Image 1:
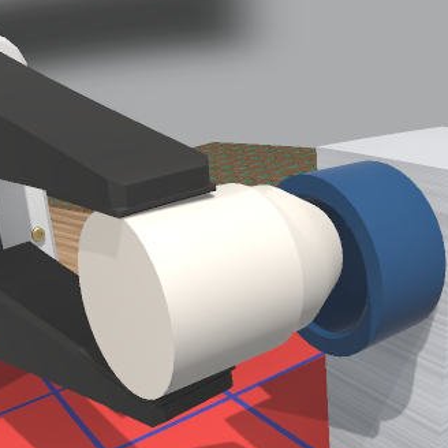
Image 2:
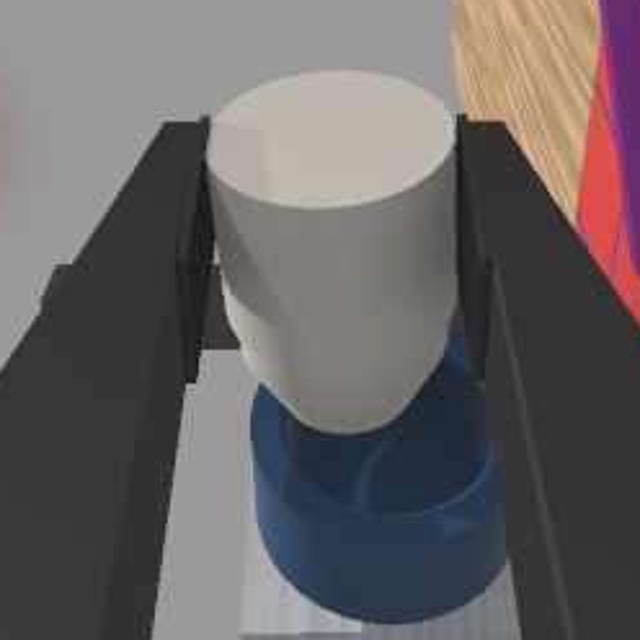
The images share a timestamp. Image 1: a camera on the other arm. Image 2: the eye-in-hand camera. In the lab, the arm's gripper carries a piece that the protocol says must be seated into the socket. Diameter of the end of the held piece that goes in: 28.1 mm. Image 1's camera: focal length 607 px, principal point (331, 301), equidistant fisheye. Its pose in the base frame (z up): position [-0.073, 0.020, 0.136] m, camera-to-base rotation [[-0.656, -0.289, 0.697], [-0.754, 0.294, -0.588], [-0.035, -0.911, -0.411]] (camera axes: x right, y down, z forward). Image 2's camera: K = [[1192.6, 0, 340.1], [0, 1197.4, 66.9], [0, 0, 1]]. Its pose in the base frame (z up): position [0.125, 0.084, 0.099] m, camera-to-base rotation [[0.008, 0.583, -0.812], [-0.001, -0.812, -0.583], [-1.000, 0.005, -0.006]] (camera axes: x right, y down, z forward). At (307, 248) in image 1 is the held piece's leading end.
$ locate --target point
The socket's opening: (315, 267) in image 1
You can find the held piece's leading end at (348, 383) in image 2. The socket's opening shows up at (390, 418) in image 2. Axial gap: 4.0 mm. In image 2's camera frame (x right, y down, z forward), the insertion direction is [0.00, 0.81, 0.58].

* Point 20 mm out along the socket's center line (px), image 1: (233, 295)
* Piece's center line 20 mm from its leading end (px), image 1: (226, 273)
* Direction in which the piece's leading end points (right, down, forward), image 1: [0.68, -0.27, 0.68]
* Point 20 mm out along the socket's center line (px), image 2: (394, 318)
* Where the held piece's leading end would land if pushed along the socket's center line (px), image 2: (348, 401)
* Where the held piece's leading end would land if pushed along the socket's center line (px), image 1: (323, 244)
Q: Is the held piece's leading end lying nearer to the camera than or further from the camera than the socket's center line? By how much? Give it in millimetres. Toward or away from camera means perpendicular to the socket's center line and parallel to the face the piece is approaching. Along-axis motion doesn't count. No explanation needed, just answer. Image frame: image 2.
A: 2.6 mm further
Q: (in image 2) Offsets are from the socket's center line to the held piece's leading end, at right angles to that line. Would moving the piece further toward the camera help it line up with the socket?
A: Yes
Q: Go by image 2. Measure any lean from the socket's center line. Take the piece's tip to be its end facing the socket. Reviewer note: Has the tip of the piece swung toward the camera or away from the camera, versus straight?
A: The tip has swung 6° toward the camera.
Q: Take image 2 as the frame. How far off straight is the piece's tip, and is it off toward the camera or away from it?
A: 6°, toward the camera
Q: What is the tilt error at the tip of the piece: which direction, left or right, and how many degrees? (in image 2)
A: Right, 4°
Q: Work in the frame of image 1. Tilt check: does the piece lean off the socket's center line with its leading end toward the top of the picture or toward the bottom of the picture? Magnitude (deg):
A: 0°
